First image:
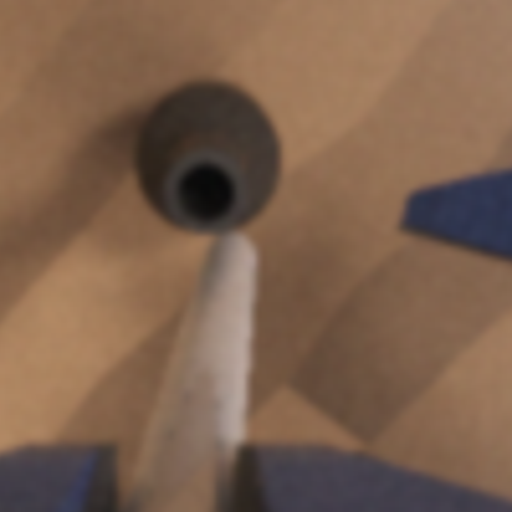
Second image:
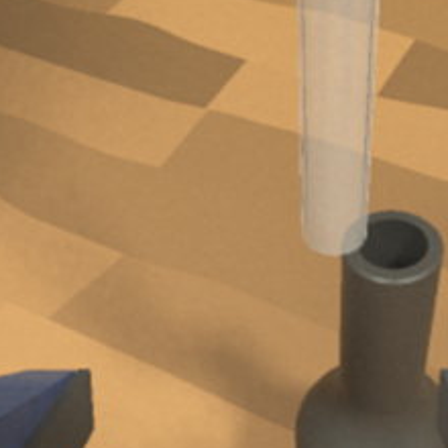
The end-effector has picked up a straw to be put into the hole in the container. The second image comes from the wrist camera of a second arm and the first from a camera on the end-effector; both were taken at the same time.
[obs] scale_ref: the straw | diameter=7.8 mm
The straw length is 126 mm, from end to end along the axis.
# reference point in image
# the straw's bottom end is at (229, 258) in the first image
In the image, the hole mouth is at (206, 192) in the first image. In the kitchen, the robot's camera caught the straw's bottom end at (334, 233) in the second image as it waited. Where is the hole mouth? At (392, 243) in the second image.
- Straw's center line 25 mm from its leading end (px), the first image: (223, 289)
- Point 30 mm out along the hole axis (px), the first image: (204, 221)
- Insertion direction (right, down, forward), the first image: [0.01, -0.29, 0.96]
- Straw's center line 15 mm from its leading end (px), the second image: (335, 130)
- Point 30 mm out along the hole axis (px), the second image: (410, 42)
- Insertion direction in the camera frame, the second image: [0.03, 0.61, 0.79]
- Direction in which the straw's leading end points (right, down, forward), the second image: [0.03, 0.64, 0.76]
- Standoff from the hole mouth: 7.7 mm
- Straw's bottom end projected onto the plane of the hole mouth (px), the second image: (333, 275)
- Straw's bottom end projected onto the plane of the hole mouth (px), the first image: (229, 249)
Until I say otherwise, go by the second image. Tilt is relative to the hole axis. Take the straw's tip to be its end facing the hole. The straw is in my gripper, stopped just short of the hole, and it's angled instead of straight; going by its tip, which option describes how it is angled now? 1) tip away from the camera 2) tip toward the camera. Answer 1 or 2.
2
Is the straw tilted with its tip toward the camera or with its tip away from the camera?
It's tilted 2.5° with its tip toward the camera.
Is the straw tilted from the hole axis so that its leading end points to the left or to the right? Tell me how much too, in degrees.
0.0°
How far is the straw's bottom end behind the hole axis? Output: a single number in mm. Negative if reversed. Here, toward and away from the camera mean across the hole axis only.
-6.2
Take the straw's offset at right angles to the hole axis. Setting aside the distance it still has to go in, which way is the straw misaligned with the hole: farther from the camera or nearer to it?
Nearer
